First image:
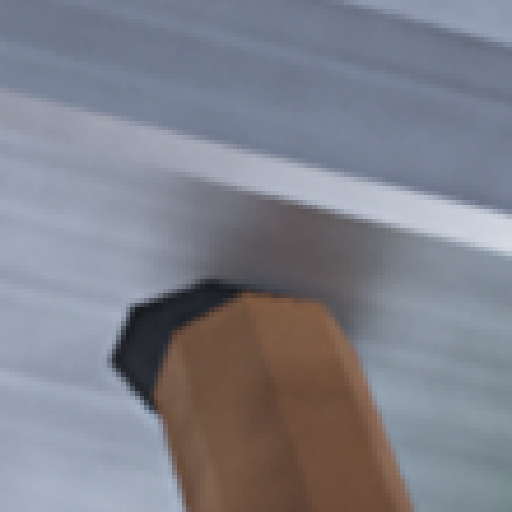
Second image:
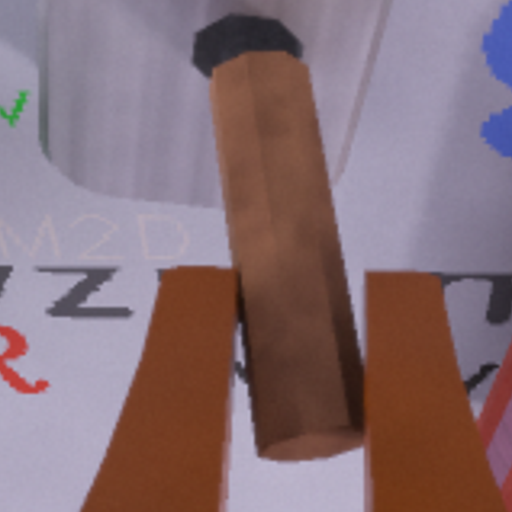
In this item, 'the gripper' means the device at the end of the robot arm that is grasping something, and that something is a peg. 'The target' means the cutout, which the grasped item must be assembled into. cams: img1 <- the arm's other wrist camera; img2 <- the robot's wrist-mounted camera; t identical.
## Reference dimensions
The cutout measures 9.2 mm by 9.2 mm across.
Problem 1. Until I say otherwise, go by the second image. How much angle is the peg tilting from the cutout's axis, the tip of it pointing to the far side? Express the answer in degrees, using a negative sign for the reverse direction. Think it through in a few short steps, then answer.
If it were straight, the peg would be seen about 46° from end-on
It's seen about 59° from end-on
Its rear end leans 59 - 46 = 13° to the far side, so its tip points to the near side
Answer: -13

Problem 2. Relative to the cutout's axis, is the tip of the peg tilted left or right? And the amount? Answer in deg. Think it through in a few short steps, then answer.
Tip at (257, 75)
30 mm back along its center line: (312, 425)
If it were straight, that would be at (238, 393)
The difference has a component of 79.1 px right
At about 14.31 px/mm, that's 79.1 / 14.31 = 5.5 mm
Its rear end leans asin(5.5 / 30) = 11° that way, so its tip points left
Answer: 11° left

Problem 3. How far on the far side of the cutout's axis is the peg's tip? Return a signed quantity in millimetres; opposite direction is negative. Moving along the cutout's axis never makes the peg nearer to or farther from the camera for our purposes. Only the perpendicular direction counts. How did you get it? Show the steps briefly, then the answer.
The second image: tip at (257, 75), cutout at (247, 54)
The first image: tip at (254, 369), cutout at (223, 358)
Let g be the gap along the axis, d the offset away from the second image's camera, and s the offset to the right in the second image
s ≈ 1.0 mm
In the second image it looks 1.7 mm out along the axis: 0.71 g + 0.71 d = 1.7
In the first image it looks 1.4 mm across the axis (right is positive): 0.99 d + 0.16 s = 1.4
Solving: g = 1.1 mm, d = 1.3 mm
Answer: +1.3

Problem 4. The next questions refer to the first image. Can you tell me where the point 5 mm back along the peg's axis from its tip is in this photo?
(278, 447)

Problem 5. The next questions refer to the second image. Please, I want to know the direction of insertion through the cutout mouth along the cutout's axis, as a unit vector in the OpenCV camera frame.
[0.02, -0.73, 0.69]

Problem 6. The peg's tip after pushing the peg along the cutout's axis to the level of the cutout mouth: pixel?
(258, 65)

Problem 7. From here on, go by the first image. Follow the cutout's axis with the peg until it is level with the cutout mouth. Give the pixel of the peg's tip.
(255, 348)

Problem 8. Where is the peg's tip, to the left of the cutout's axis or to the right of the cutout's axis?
right

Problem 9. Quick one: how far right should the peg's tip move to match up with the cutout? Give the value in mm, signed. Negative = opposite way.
-1.4

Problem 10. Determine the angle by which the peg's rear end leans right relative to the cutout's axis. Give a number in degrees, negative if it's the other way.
+14

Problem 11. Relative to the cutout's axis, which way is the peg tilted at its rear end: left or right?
right
